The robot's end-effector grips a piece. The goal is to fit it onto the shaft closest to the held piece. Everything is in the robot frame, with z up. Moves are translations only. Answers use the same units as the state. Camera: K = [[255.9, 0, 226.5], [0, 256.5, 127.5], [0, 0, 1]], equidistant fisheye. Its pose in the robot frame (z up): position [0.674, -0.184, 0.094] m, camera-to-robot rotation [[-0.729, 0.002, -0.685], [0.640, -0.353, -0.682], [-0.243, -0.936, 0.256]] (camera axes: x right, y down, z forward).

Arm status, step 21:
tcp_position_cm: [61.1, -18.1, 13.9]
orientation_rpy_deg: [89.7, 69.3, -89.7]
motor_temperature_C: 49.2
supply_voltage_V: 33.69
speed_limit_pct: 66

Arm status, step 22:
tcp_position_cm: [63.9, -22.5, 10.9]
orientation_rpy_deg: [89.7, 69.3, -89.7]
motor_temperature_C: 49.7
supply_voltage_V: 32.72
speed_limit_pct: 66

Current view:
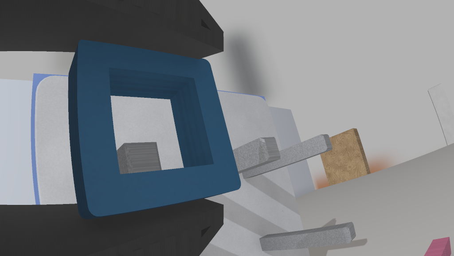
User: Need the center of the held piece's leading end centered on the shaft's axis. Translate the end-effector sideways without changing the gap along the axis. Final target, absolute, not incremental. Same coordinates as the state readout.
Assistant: [63.6, -22.5, 10.5]
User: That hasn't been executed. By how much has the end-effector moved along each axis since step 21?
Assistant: [2.8, -4.4, -3.0]
